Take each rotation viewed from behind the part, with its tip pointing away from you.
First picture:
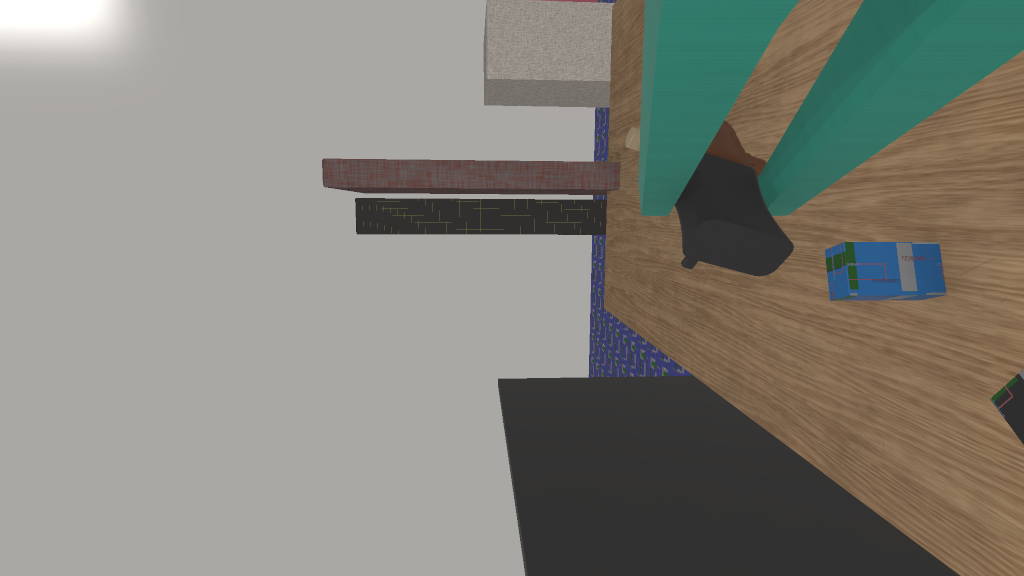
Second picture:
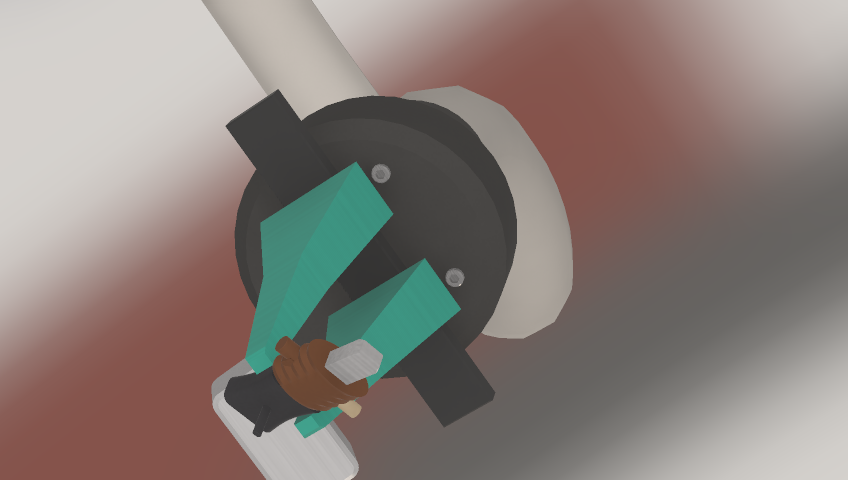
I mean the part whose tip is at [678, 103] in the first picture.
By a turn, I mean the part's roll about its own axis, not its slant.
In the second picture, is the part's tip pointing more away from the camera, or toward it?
toward
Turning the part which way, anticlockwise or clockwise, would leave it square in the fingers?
anticlockwise
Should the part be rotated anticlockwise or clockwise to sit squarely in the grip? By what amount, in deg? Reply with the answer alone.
19 degrees anticlockwise
